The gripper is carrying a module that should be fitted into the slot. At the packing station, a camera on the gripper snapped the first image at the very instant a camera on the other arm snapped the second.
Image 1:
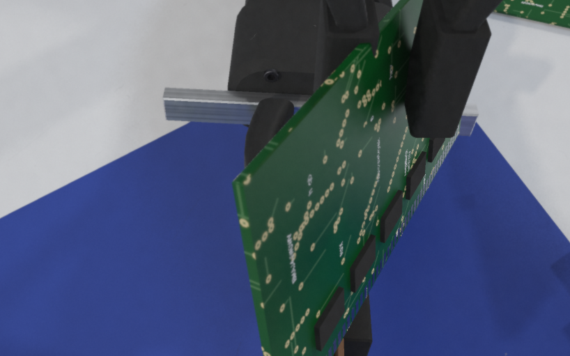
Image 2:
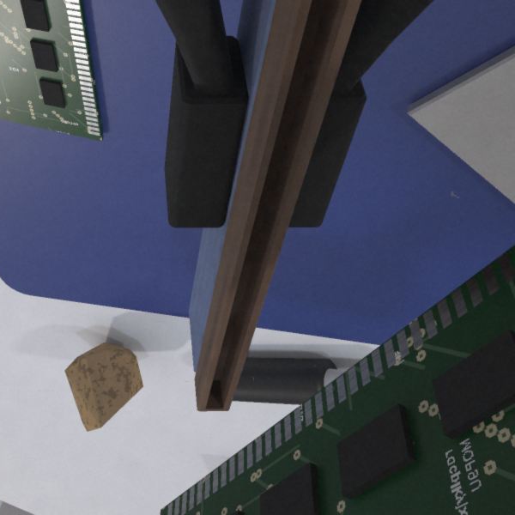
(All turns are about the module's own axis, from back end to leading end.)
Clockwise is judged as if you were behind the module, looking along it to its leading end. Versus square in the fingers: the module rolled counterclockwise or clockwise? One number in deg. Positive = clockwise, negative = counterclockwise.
+31
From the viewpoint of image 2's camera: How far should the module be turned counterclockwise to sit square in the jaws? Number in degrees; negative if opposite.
+31
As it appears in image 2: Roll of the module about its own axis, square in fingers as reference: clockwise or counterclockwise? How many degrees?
Clockwise, 31 degrees
